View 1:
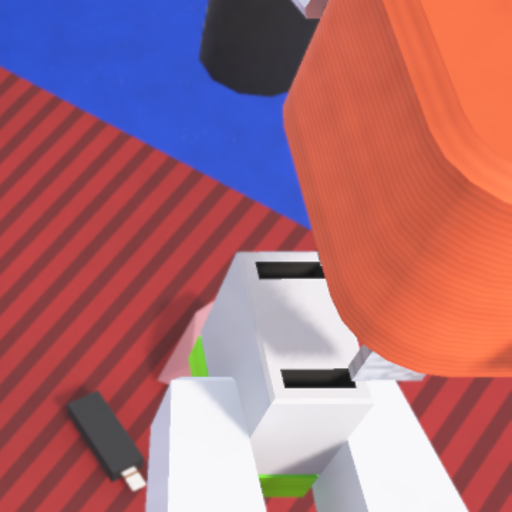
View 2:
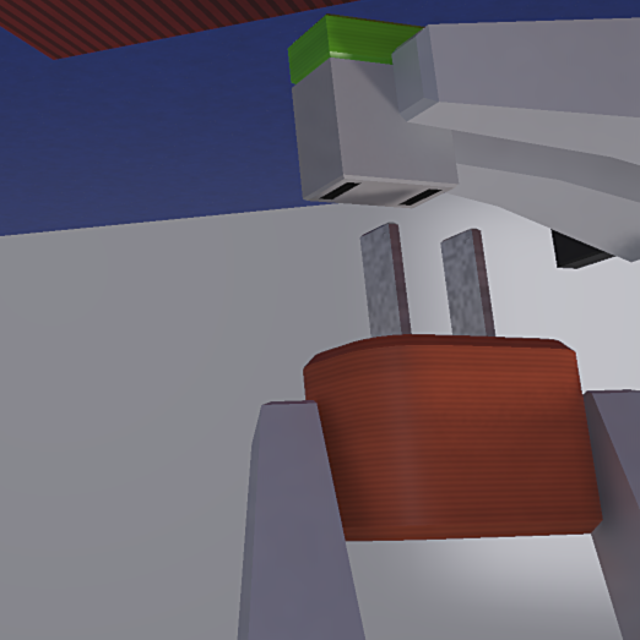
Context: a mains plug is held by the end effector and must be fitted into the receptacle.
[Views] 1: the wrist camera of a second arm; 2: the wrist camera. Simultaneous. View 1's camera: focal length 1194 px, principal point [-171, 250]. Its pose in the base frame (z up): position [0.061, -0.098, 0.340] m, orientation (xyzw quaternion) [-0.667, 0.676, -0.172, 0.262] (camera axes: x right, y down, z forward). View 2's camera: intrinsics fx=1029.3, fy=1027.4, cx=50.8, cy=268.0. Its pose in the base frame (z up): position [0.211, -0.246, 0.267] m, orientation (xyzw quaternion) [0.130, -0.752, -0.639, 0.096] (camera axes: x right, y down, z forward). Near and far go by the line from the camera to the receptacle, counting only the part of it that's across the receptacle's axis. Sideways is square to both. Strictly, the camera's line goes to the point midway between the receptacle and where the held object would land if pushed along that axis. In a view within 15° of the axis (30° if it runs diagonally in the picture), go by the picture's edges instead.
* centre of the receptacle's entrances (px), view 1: [304, 322]
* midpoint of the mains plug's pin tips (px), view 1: [365, 316]
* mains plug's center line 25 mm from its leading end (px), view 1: [477, 148]
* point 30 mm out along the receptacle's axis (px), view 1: [418, 129]
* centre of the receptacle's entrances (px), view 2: [380, 194]
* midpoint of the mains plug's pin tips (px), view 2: [419, 231]
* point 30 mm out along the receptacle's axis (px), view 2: [406, 415]
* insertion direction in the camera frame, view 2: [-0.03, -0.97, 0.25]
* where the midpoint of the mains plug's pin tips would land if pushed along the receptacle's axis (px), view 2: [414, 187]
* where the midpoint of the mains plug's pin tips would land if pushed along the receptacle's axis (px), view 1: [344, 348]

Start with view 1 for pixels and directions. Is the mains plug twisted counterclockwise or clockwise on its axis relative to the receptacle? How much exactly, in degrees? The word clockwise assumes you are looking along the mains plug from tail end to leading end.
0°

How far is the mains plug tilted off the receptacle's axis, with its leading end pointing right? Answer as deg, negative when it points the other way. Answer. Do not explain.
0

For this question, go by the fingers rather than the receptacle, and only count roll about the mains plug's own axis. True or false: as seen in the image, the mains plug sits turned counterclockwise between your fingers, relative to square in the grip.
False

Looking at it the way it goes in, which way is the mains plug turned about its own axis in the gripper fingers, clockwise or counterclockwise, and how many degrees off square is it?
20° clockwise

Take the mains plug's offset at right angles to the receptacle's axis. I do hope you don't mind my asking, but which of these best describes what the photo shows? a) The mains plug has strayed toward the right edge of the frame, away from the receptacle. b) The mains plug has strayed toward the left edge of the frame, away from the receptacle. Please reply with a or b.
a

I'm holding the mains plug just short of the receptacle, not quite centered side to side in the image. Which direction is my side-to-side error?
Rightward.

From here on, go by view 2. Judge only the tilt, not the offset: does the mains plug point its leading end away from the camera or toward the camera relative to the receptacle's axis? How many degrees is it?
0°
